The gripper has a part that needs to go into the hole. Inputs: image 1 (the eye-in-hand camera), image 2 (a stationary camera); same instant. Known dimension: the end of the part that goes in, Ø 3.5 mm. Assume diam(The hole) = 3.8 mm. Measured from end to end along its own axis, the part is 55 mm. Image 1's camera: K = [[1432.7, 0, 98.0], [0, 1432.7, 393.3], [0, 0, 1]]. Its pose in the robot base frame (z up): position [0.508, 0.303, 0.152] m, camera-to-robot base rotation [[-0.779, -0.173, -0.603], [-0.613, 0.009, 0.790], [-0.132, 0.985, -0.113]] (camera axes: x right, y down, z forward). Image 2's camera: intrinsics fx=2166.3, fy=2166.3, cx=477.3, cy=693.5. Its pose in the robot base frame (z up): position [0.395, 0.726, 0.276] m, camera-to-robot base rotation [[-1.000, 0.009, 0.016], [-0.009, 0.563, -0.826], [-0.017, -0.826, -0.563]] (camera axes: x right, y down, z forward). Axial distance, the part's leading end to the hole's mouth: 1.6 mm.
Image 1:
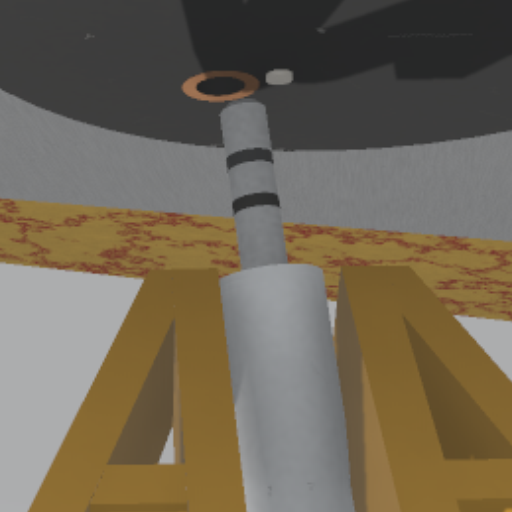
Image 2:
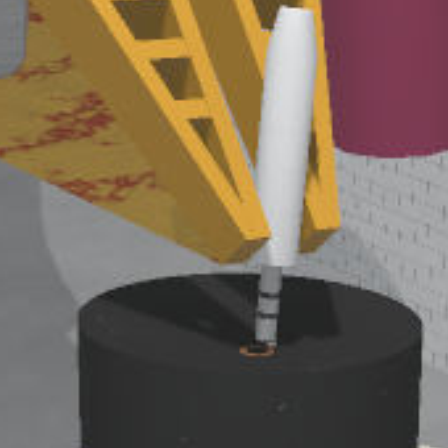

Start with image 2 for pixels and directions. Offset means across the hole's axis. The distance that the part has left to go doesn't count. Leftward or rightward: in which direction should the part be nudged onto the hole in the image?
Leftward
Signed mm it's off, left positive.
-1.3 mm
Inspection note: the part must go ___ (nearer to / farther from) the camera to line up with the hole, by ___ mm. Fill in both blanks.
Nearer to, 0.9 mm
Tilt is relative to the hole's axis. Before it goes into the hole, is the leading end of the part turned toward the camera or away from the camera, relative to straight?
toward
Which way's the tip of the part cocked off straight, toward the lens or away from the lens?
Toward
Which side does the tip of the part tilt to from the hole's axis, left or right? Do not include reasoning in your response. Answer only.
left
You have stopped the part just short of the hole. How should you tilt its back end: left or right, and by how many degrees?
Left, 4.6°
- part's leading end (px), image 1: (241, 104)
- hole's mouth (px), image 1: (220, 85)
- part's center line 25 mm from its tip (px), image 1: (287, 424)
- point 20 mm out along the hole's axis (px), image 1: (228, 340)
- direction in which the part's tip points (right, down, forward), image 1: [-0.11, -0.98, 0.19]
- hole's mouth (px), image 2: (257, 350)
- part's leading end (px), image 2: (264, 340)
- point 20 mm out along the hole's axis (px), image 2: (258, 236)
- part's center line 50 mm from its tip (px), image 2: (293, 42)
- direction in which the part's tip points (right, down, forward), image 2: [-0.13, 0.92, 0.37]
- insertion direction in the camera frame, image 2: [-0.06, 0.90, 0.44]
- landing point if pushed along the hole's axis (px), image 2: (264, 349)
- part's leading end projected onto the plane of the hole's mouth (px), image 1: (241, 85)
